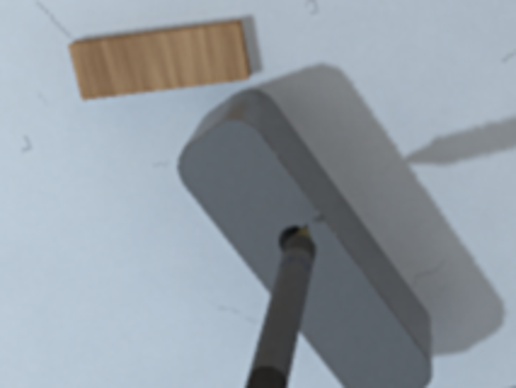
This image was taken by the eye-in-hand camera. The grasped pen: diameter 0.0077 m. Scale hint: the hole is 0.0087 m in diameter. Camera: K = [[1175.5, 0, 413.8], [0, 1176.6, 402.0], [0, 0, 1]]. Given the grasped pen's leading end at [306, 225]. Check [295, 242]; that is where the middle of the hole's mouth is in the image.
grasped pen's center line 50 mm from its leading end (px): [287, 303]
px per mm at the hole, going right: 3.9
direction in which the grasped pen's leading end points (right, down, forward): [0.00, -0.47, 0.88]
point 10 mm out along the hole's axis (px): [291, 255]
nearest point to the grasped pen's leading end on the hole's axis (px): [294, 245]
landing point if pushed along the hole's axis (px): [307, 221]
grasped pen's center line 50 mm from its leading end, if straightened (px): [287, 303]

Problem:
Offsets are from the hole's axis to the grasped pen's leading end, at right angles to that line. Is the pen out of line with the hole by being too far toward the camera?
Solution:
Yes

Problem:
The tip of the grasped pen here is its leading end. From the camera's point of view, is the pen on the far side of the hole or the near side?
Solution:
The near side
